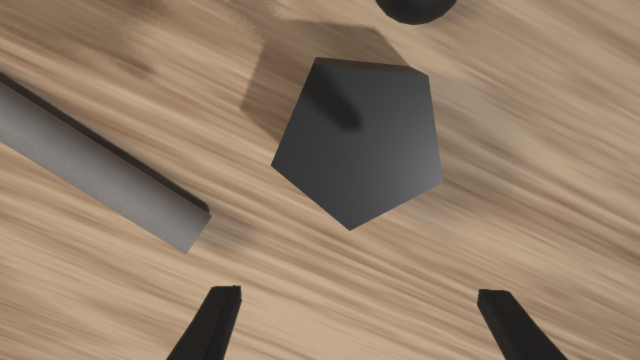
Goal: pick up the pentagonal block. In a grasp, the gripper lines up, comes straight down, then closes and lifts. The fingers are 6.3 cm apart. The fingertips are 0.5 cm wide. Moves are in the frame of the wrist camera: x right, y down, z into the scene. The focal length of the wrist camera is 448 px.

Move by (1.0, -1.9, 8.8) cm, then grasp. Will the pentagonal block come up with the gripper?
No

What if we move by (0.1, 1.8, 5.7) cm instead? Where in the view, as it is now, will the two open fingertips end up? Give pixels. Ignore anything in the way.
(270, 301) and (430, 303)

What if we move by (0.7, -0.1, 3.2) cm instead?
(279, 267) and (465, 270)

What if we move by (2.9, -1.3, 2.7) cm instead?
(343, 232) and (535, 234)

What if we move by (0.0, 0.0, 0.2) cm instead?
(241, 291) and (473, 294)
